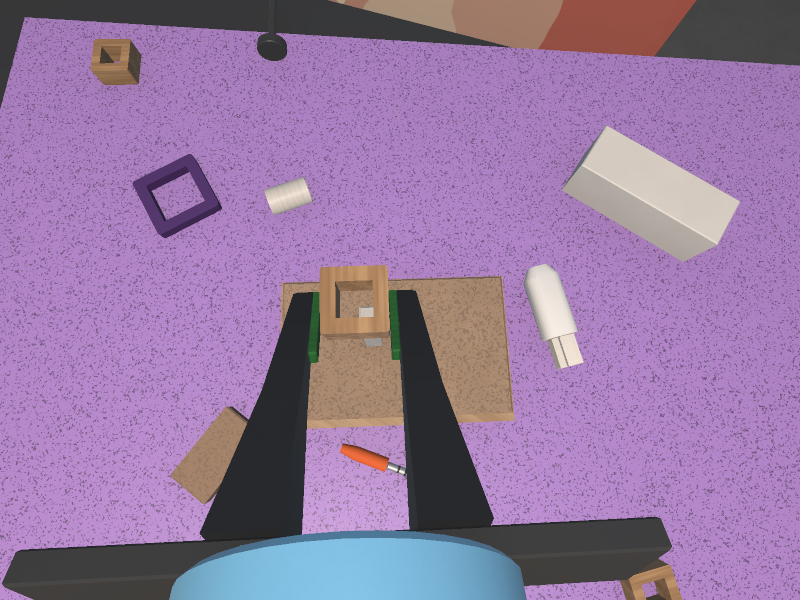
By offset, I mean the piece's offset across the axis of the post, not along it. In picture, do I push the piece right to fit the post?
Yes
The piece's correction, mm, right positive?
3.8 mm
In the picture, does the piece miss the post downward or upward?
It misses upward in the picture.
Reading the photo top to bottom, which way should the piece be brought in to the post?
Toward the bottom
